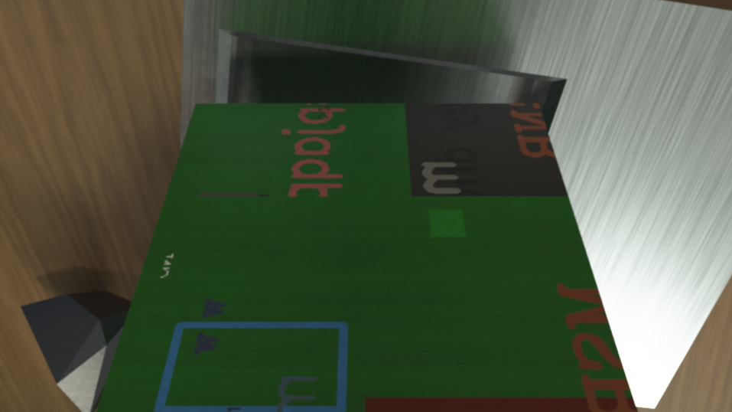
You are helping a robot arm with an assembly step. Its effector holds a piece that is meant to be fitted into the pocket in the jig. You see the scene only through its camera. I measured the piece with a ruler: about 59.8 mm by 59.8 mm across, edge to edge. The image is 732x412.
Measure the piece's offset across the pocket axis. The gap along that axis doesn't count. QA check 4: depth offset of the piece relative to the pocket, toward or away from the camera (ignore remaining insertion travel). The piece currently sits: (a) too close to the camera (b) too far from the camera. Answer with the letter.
b
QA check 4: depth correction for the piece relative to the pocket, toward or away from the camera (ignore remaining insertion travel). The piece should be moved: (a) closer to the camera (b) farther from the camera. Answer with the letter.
a
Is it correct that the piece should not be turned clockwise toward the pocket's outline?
No
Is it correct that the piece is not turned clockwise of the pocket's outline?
Yes
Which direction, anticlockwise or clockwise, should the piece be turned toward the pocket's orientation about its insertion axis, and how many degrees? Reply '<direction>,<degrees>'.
clockwise,9
